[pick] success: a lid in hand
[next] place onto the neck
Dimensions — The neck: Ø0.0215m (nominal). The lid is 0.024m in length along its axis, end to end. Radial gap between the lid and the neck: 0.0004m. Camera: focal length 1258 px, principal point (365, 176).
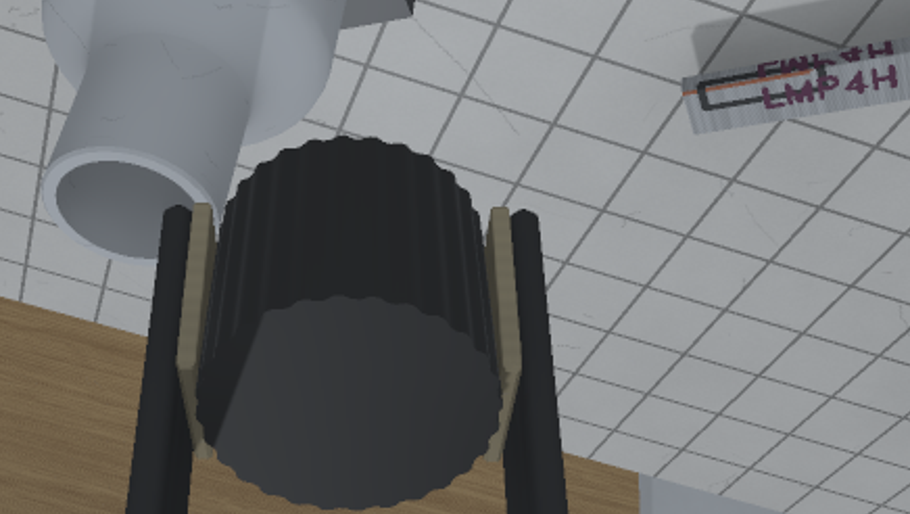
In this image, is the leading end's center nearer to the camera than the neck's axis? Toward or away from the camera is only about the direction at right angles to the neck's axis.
yes

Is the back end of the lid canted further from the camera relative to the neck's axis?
no

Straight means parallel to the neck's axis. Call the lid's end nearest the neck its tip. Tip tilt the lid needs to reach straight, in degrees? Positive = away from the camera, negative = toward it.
-13°

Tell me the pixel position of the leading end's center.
(351, 243)

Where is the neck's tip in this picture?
(128, 211)

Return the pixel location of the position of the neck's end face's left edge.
(43, 190)

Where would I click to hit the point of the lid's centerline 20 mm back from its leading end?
(349, 381)

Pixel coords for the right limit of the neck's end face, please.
(213, 233)

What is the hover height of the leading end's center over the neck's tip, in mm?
9.6 mm

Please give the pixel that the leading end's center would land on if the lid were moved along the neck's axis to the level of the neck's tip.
(362, 176)
